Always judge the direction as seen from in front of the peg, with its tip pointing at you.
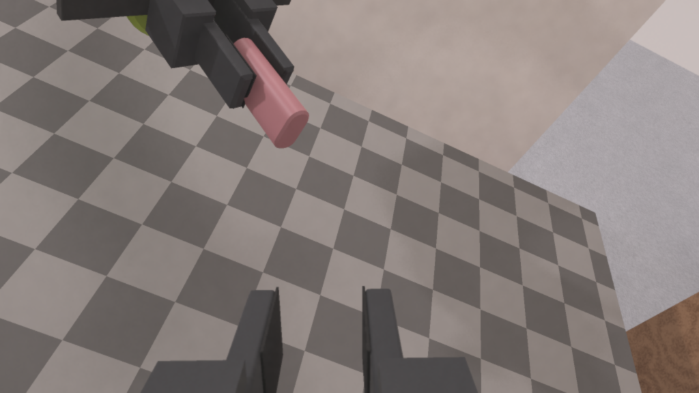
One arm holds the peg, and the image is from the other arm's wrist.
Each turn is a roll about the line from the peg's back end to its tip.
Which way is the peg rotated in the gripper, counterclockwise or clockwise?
Clockwise
